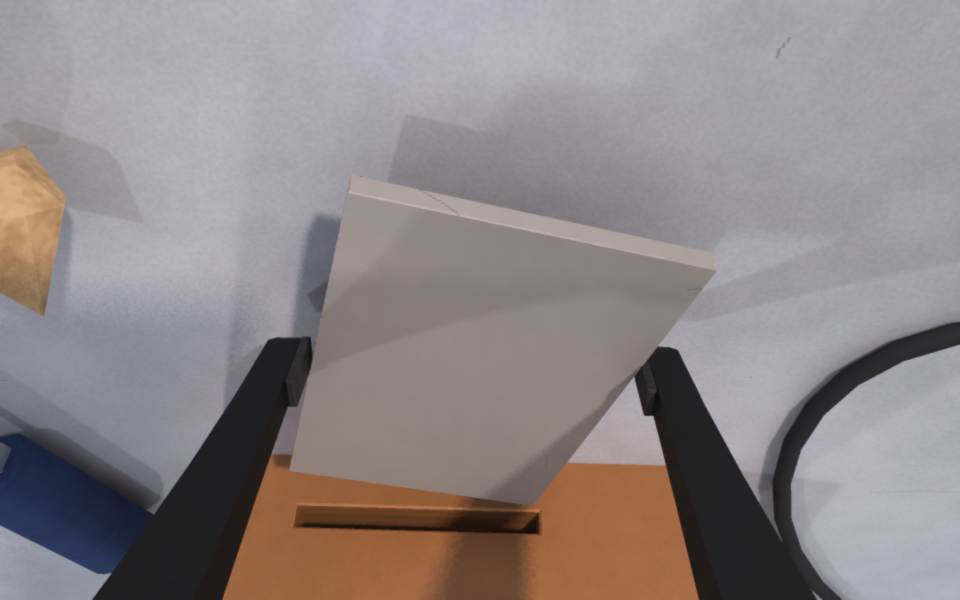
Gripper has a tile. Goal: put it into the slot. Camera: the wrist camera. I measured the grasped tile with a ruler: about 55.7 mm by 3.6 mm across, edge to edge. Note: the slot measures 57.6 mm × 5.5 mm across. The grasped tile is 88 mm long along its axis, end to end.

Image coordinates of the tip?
(415, 481)
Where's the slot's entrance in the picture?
(417, 518)
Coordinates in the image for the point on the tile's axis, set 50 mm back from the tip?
(472, 364)
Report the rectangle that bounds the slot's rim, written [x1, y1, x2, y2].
[293, 504, 539, 533]
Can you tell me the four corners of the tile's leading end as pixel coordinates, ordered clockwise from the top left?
(291, 456), (532, 491), (532, 506), (289, 471)
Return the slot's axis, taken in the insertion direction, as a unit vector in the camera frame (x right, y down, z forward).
[-0.02, 0.64, 0.77]
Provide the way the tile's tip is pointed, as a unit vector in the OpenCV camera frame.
[-0.27, 0.59, 0.76]
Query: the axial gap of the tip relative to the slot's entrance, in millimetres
13.2 mm
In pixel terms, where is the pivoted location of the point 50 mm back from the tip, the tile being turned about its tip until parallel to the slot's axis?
(403, 351)
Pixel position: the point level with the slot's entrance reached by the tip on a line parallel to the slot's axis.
(417, 507)
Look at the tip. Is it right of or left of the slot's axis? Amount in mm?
right, 0.3 mm
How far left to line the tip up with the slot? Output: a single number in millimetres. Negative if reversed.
0.3
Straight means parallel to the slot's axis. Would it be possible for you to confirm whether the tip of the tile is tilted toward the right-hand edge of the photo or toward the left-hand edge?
It is tilted toward the left-hand edge.
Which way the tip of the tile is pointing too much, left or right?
It points too much to the left.
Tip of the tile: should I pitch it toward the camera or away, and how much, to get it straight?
Toward, 4°
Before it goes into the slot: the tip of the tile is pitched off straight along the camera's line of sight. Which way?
Away from the lens
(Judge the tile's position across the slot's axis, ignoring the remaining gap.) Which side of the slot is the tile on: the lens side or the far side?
the far side
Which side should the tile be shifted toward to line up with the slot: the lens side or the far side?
the lens side
